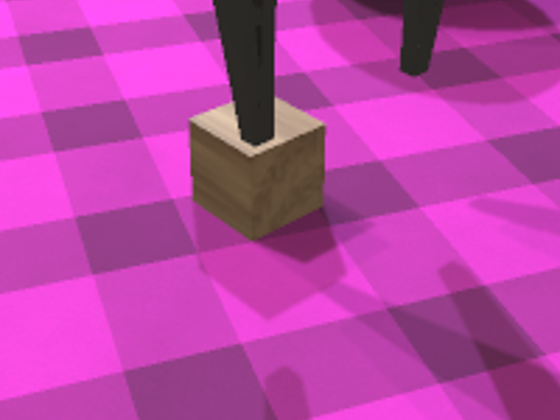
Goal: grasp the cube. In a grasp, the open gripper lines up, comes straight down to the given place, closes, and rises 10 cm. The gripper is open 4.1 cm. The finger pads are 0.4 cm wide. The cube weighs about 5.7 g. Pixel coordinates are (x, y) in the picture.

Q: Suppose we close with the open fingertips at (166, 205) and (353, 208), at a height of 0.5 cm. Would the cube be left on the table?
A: Yes
